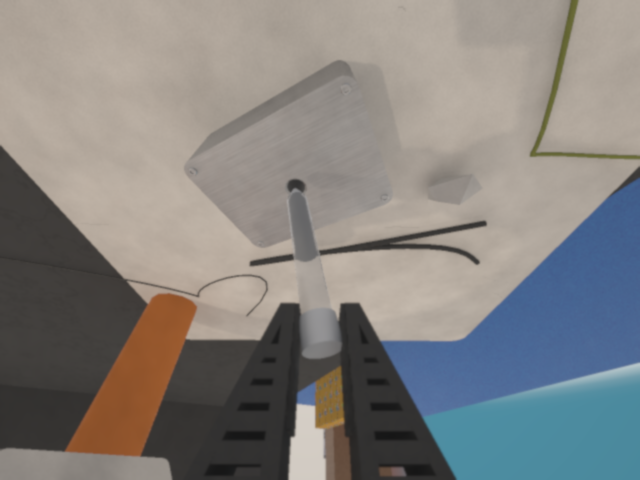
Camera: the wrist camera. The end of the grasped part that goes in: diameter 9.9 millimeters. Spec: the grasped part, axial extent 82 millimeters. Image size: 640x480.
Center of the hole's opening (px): [296, 188]
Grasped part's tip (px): [295, 190]
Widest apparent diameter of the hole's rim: 18 px
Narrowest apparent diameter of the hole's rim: 15 px
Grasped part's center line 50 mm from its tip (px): [308, 264]
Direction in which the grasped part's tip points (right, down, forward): [-0.17, -0.69, 0.70]
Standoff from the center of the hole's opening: 14 mm
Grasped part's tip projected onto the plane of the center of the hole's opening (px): [297, 176]
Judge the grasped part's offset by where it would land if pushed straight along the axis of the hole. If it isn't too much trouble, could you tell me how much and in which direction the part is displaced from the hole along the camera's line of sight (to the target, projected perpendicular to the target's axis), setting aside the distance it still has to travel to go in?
8 mm toward the camera
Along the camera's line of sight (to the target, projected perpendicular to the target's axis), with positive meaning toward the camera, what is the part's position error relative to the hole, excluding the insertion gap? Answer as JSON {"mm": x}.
{"mm": 8}
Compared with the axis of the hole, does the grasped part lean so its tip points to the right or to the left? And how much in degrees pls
Left, 9°
